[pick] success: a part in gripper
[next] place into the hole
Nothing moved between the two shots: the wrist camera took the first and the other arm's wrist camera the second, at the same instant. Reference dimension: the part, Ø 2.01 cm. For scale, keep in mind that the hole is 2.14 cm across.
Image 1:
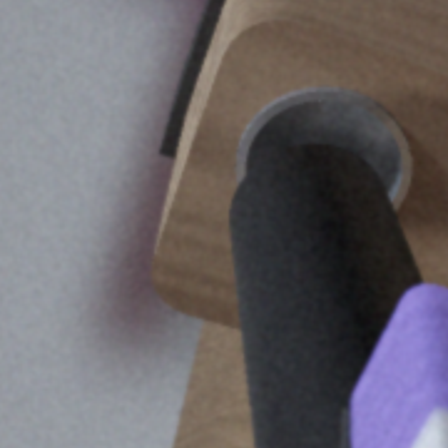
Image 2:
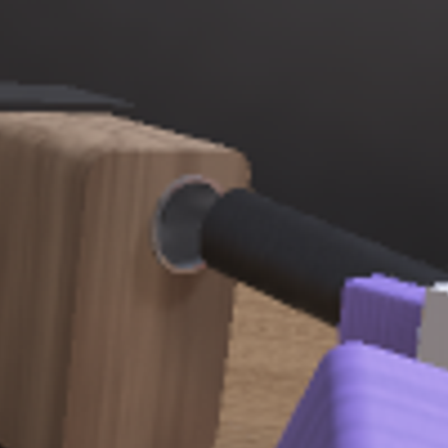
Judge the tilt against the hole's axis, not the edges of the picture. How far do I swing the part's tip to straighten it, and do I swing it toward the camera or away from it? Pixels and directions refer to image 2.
6.0°, away from the camera
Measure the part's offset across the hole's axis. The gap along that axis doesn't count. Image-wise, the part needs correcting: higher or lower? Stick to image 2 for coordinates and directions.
Lower
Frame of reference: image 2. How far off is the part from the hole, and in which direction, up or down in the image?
2 mm up
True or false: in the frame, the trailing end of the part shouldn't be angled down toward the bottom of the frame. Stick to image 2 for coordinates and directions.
True
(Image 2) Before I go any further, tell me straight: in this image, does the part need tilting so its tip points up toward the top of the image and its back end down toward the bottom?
No
